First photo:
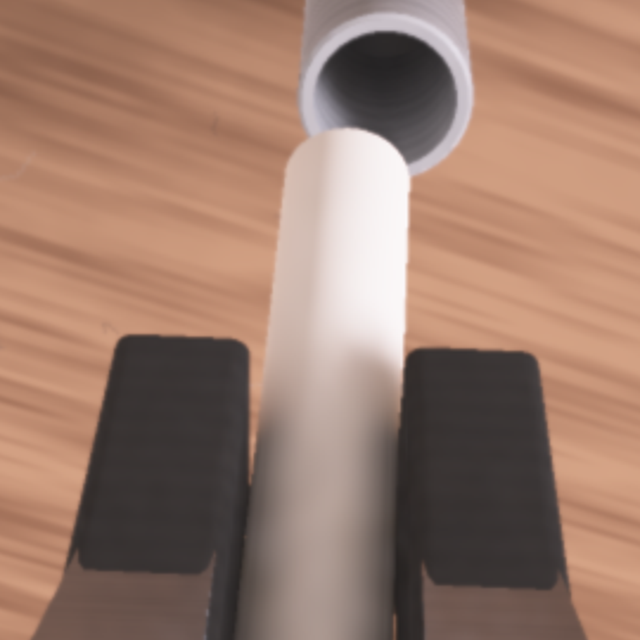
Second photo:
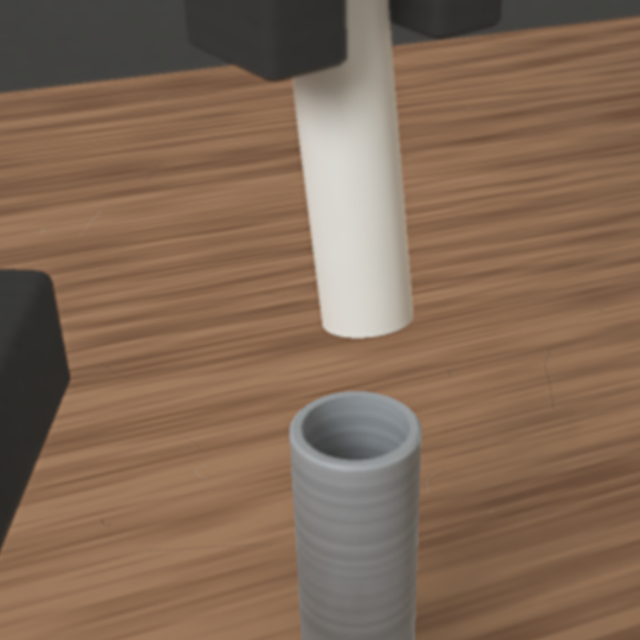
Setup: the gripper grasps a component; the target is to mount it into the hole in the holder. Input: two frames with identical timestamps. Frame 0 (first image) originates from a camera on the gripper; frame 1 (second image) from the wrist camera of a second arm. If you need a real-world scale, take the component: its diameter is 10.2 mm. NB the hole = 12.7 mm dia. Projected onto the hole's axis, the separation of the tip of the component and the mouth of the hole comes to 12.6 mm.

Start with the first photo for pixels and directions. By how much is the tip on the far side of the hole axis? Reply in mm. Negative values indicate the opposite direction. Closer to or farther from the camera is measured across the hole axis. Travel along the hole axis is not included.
1.4
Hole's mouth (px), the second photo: [355, 427]
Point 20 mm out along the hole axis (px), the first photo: [386, 208]
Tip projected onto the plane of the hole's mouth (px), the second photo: [368, 411]
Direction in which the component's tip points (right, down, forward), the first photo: [0.05, -0.77, 0.64]
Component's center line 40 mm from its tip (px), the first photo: [320, 545]
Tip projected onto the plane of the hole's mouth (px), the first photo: [348, 116]
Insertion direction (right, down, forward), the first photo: [0.02, -0.64, 0.76]
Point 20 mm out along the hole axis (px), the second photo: [353, 274]
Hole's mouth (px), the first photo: [385, 101]
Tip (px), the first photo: [346, 181]
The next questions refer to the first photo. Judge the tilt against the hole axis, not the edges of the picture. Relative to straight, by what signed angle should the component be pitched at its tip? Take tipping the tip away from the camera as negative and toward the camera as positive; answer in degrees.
-10.2°
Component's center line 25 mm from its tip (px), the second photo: [344, 88]
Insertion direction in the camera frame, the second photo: [-0.01, 0.79, 0.61]
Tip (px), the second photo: [368, 319]
